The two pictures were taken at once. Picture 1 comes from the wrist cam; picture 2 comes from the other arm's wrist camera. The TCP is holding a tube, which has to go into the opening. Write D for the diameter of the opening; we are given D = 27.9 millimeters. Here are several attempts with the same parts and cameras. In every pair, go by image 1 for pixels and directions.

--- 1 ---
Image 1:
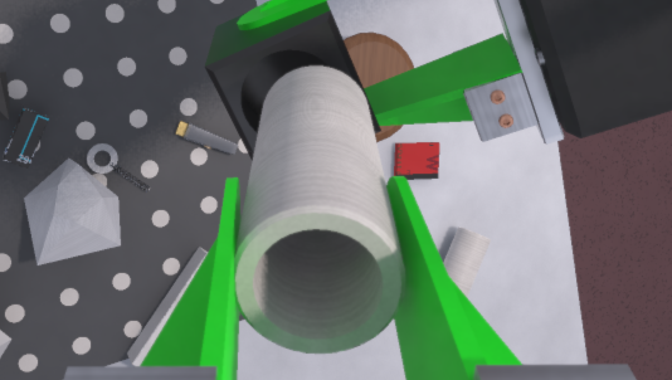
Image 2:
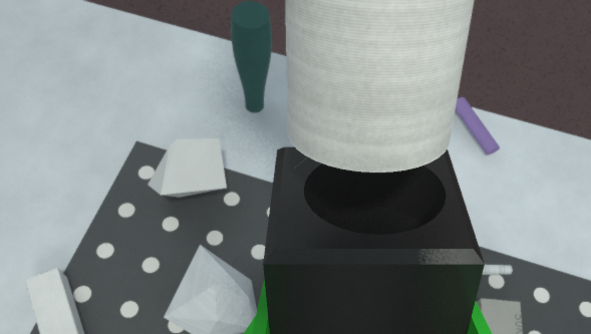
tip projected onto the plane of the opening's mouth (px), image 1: (311, 98)

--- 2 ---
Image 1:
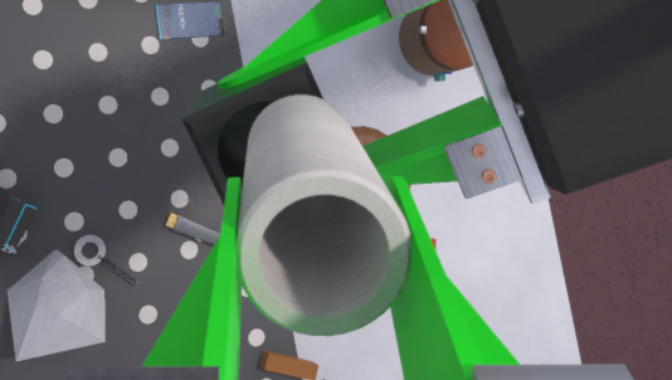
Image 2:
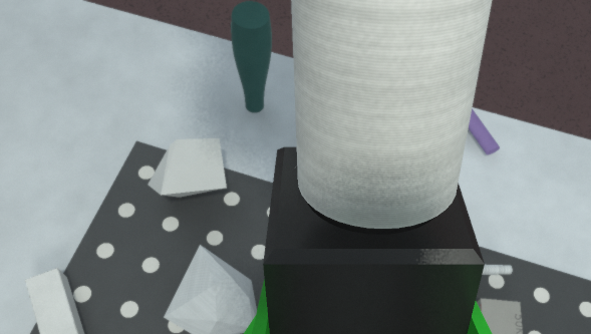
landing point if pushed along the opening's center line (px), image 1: (299, 140)

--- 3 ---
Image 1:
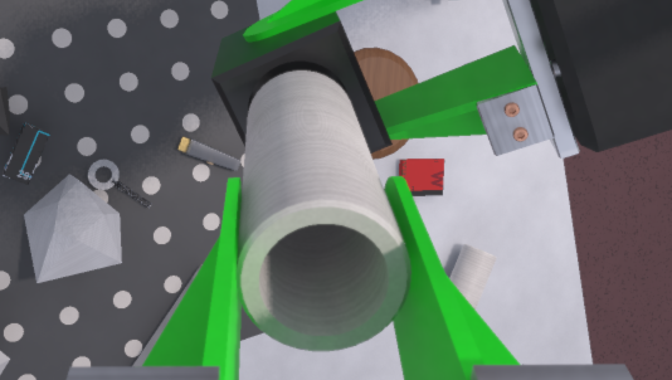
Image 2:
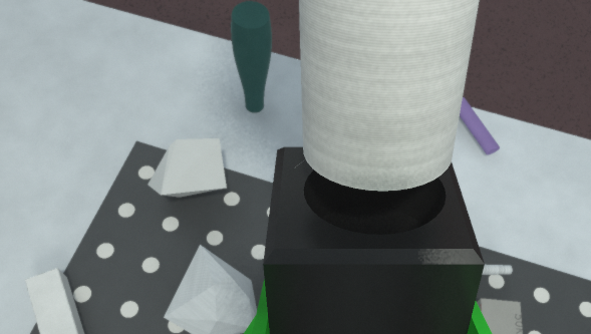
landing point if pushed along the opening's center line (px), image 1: (299, 111)
